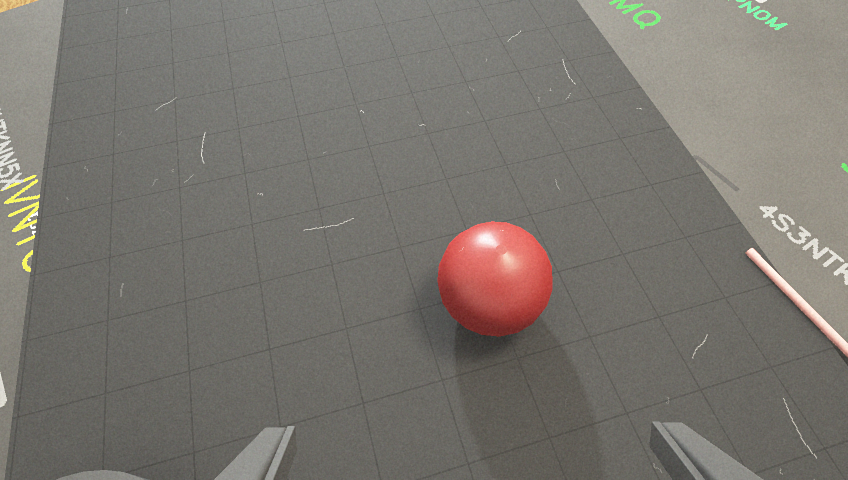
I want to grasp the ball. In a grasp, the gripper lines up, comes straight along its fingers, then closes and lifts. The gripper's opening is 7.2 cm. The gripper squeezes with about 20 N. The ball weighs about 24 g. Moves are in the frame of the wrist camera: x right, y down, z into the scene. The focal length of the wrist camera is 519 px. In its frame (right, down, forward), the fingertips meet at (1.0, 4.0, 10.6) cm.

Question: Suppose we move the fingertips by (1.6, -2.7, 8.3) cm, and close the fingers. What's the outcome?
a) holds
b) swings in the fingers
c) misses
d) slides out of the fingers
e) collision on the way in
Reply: a

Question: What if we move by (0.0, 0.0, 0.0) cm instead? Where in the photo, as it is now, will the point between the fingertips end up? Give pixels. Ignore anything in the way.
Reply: (473, 436)

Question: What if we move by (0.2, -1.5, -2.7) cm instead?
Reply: (503, 406)
